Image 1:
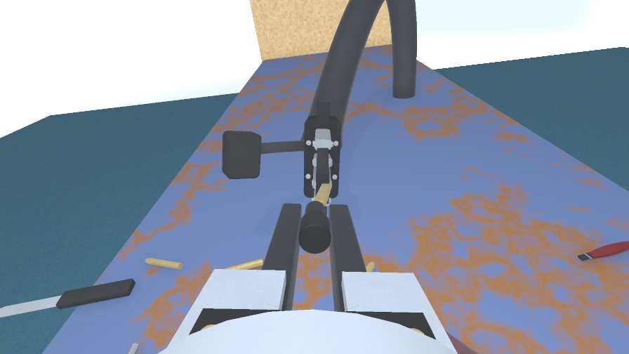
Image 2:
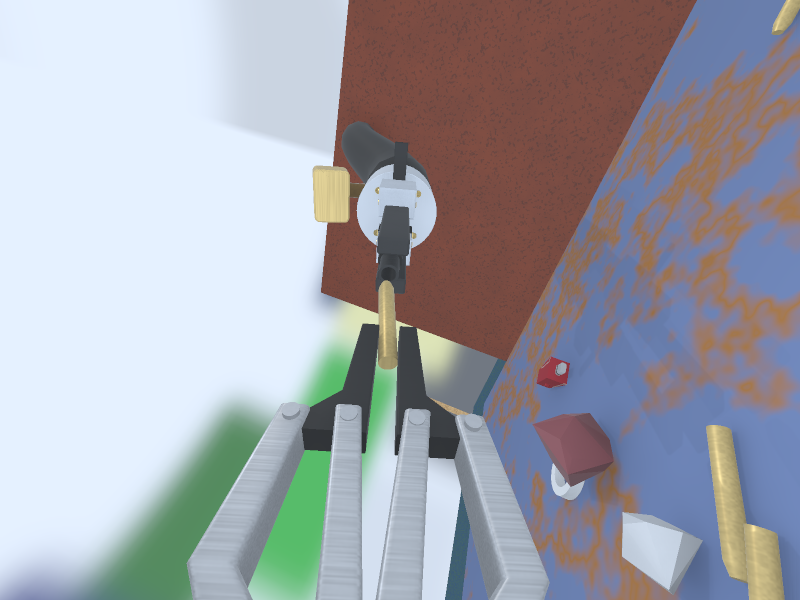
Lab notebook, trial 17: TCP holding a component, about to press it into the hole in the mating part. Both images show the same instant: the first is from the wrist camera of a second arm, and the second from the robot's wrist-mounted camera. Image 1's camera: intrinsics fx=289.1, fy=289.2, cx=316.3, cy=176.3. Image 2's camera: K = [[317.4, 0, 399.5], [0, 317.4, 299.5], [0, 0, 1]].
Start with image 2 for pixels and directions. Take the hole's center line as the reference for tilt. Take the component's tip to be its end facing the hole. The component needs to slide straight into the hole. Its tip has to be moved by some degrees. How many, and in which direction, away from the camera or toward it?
7 degrees, away from the camera.

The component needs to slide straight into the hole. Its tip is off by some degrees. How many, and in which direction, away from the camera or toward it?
7 degrees, toward the camera.

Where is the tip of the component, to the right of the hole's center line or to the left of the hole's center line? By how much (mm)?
left, 1 mm

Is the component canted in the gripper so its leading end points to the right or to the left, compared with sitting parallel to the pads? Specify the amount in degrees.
left, 4°

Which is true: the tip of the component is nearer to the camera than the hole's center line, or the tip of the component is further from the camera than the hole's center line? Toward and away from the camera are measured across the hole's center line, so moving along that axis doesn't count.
further
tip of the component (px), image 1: (319, 204)
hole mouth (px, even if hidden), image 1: (315, 210)
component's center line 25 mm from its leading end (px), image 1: (323, 193)
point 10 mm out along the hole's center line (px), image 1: (315, 203)
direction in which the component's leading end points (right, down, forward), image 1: [-0.12, 0.19, -0.98]
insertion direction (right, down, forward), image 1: [0.00, 0.26, -0.97]
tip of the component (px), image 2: (386, 284)
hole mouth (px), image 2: (388, 274)
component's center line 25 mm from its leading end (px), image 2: (387, 317)
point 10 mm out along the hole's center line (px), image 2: (387, 283)
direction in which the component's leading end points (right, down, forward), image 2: [-0.05, -0.61, 0.79]
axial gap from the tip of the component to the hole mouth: 7 mm
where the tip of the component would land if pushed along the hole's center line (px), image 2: (387, 278)
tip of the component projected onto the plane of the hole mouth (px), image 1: (319, 208)
